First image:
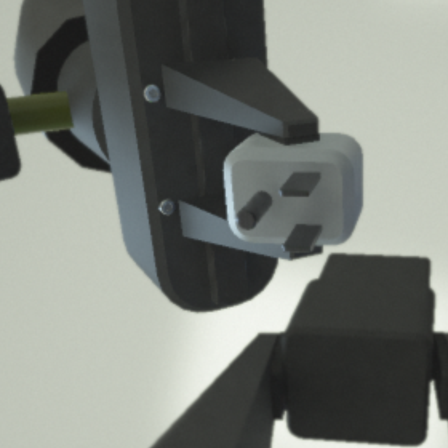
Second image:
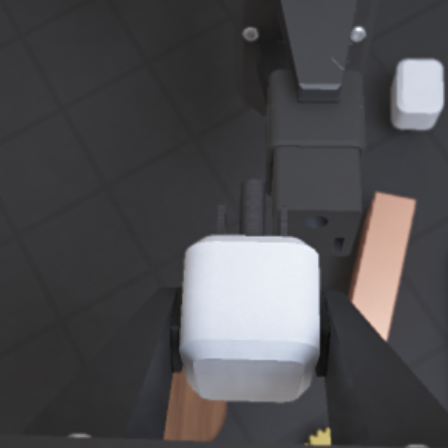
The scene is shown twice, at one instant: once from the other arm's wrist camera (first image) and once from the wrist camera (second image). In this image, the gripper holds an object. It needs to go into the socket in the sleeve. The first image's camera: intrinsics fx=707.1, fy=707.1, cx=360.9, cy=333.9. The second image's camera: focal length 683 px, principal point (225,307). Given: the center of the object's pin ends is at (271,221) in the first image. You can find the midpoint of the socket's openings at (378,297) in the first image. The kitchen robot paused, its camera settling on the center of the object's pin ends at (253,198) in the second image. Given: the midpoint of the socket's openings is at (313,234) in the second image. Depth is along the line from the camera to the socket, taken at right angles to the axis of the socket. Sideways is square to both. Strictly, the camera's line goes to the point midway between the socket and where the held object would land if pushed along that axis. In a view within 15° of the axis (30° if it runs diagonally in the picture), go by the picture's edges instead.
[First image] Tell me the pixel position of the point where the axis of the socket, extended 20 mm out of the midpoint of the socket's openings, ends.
(386,263)
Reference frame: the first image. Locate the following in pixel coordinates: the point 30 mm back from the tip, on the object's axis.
(299,184)
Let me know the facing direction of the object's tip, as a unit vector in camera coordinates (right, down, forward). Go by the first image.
[-0.12, 0.46, -0.88]
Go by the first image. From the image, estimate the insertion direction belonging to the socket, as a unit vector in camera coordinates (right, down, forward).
[-0.12, 0.46, -0.88]
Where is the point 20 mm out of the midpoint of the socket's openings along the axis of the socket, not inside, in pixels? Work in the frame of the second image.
(314,312)
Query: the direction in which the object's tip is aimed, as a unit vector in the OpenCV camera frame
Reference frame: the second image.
[0.04, -0.92, 0.38]
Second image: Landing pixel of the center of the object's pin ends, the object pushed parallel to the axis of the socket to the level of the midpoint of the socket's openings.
(253,176)
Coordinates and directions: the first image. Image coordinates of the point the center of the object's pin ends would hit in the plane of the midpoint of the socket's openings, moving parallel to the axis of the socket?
(266,229)
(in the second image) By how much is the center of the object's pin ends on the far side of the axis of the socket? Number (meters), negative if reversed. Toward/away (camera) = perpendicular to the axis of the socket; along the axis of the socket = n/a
-0.025
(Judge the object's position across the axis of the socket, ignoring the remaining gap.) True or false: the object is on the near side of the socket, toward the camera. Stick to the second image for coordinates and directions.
True
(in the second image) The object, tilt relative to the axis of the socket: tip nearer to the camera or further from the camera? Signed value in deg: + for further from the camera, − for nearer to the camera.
0
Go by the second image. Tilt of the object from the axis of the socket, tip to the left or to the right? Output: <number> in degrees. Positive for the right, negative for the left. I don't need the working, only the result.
0
